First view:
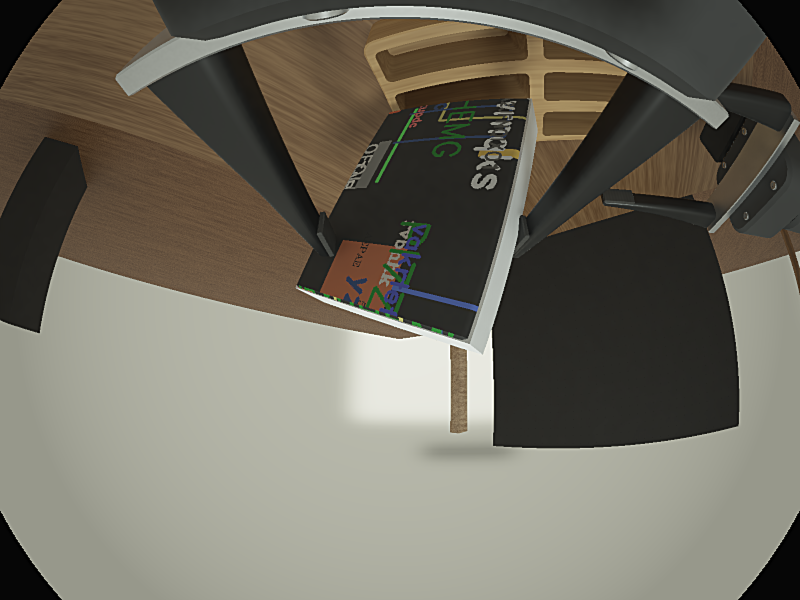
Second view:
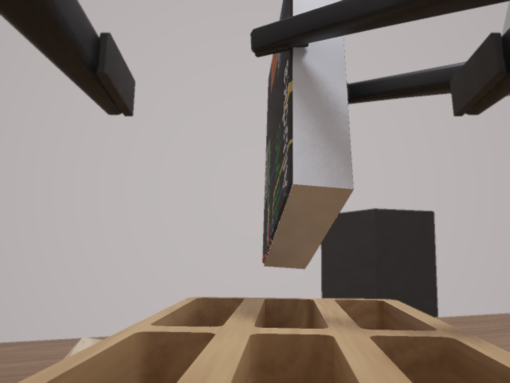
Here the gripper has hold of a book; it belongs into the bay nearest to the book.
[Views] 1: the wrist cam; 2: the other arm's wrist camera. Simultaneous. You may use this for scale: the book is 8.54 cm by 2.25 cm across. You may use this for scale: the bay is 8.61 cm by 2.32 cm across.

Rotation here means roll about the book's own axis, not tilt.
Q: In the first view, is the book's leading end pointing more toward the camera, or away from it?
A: Away
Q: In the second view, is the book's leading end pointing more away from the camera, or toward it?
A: Toward
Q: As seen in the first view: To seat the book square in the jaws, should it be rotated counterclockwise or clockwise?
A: Clockwise
